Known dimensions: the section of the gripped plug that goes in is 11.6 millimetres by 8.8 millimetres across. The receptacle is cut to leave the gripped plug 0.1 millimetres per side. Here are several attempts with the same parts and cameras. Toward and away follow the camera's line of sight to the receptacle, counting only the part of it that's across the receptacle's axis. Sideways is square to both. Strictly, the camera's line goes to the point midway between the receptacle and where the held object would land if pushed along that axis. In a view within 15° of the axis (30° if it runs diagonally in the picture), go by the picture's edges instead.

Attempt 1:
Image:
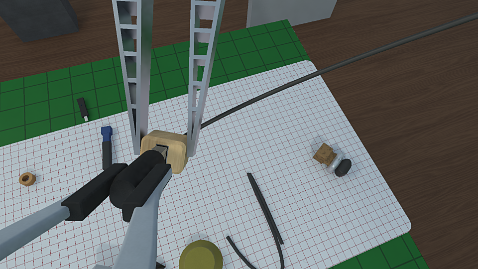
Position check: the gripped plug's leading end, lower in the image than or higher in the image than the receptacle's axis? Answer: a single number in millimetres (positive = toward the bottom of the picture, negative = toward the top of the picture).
0

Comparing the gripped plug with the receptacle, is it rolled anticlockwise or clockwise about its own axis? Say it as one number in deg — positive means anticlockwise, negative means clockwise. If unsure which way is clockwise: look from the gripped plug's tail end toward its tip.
0

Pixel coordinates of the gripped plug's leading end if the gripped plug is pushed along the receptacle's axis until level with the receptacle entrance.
(161, 154)

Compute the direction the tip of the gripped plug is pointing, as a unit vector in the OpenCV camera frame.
[0.01, -0.22, 0.97]

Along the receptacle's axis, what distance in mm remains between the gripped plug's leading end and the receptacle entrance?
2 mm

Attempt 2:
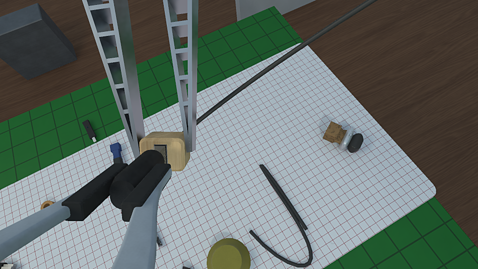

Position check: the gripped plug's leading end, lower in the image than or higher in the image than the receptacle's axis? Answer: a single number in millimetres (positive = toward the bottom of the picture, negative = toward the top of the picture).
0

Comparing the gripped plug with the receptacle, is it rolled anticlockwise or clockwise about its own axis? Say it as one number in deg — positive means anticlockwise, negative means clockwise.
0

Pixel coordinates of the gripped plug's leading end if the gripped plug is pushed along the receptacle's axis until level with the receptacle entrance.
(160, 154)

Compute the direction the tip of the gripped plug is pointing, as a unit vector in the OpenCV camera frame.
[0.01, -0.23, 0.97]

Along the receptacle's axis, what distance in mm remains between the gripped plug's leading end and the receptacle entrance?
1 mm

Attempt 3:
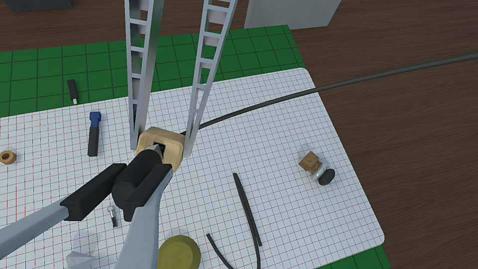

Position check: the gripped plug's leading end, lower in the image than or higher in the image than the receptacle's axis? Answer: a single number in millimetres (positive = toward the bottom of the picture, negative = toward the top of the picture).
0

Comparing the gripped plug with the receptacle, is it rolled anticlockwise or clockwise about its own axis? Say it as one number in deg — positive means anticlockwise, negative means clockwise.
31

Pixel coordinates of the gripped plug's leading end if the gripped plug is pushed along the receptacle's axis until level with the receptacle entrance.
(157, 152)

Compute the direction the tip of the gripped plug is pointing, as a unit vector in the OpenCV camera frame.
[-0.05, -0.25, 0.97]

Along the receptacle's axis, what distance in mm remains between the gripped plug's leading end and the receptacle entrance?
3 mm

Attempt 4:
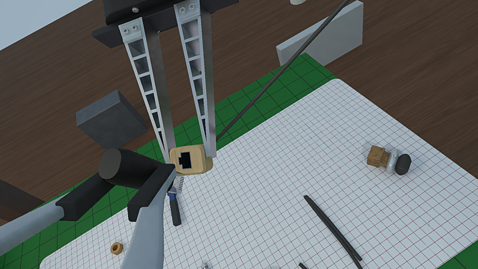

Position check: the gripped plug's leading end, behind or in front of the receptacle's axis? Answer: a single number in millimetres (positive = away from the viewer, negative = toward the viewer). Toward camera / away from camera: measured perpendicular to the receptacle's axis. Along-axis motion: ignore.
-8

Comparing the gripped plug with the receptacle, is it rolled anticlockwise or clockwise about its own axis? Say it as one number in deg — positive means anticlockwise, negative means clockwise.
-9

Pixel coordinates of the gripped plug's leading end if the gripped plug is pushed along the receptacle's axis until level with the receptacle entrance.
(201, 172)

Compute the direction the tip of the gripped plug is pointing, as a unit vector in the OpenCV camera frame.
[0.33, 0.31, 0.89]

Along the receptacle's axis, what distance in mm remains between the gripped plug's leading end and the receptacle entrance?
40 mm
